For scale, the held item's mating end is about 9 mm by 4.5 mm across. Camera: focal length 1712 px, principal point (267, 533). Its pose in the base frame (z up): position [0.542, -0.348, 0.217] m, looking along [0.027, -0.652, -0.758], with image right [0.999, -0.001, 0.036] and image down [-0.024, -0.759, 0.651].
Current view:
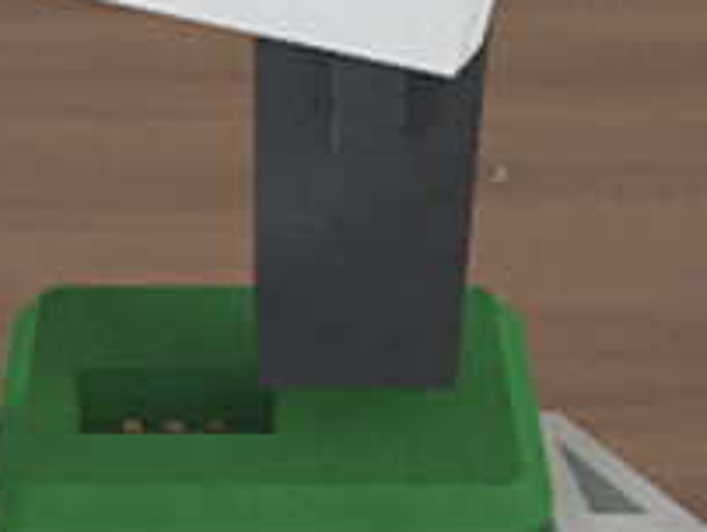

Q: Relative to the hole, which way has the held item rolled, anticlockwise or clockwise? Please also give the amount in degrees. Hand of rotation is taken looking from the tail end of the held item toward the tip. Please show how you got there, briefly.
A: Across its tip, its midline runs from (256, 362) to (452, 363)
Matched to the hole, that would run from (256, 363) to (452, 363)
So it's rolled about 1° clockwise
So: 1 degree clockwise
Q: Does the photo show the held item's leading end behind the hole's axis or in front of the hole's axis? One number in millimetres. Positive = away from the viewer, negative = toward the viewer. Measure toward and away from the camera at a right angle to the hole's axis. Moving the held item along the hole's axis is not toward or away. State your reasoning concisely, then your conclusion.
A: Tip at (354, 363), hole at (172, 400)
Gap along the axis ≈ 2.6 mm
Pushed straight in, it lands at (352, 408)
Its miss has a component of 8.0 px toward the viewer
Scale that way ≈ 13.16 px/mm
Offset = 8.0 / 13.16 = 0.6 mm
So: -0.6
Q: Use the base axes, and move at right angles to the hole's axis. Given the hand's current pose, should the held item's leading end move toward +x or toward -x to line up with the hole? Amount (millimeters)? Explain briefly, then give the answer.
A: Move to the right ≈ -8.5 mm, along [1.00, 0.00, 0.03]
Move away from the viewer ≈ 0.6 mm, along [0.03, 0.03, -1.00]
x: -8.5 × 1.0 + 0.6 × 0.03 = -8.5 mm
So: 8.5 mm -x
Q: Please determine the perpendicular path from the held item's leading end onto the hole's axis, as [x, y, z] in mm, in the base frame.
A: [-8.4, 0.0, -0.9]
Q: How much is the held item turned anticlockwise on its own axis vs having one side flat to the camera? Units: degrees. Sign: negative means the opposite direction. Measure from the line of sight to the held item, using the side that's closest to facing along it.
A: 3
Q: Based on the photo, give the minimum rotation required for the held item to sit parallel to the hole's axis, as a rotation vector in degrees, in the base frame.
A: [0, 0, 0]
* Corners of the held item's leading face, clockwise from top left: (256, 333), (449, 334), (455, 393), (255, 392)
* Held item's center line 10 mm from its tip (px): (362, 170)
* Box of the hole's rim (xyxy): [65, 368, 274, 434]
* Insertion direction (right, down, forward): [0.00, 0.74, 0.67]
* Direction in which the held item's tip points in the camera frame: [0.00, 0.74, 0.67]
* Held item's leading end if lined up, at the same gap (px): (170, 355)
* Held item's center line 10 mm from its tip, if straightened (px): (362, 170)
